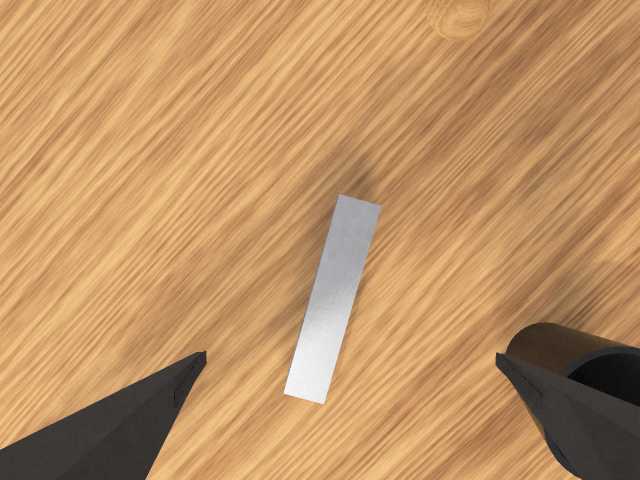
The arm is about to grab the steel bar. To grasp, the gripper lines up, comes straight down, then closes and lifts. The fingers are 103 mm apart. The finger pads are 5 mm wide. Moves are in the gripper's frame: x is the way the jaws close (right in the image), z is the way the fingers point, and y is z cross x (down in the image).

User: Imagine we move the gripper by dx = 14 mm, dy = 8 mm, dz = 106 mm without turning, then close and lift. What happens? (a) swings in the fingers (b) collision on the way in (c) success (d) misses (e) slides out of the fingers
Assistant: d
